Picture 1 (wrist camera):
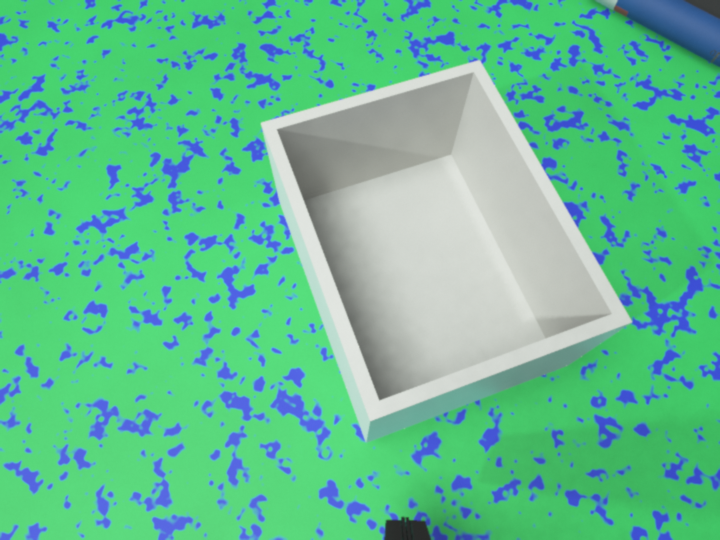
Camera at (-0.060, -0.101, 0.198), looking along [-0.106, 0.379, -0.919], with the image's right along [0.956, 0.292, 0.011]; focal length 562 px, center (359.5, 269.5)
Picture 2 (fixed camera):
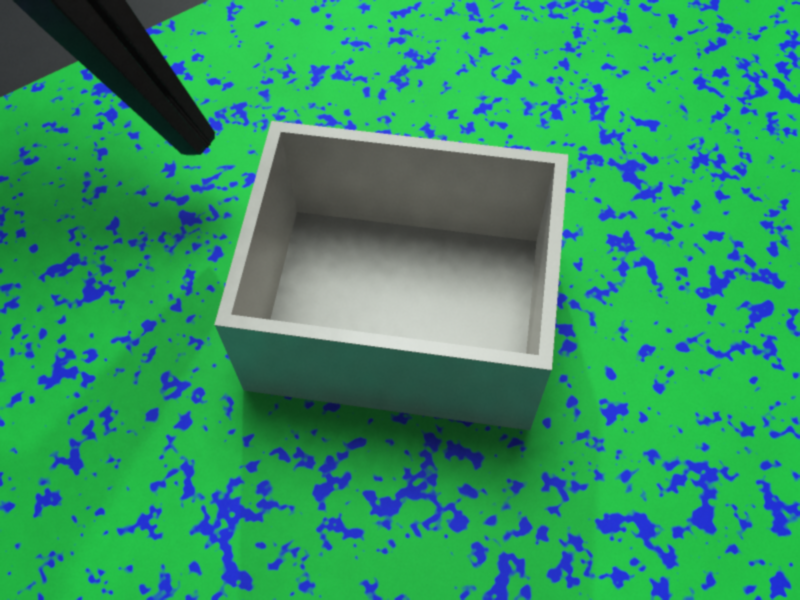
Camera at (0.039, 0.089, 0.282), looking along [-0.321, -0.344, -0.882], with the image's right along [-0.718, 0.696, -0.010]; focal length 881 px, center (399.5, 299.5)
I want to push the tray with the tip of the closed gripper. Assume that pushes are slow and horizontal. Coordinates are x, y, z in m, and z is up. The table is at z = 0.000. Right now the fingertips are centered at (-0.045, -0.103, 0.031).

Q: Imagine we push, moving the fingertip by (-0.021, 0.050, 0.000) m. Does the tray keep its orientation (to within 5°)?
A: No.

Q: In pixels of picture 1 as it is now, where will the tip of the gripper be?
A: (380, 341)

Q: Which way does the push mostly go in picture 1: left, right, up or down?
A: up
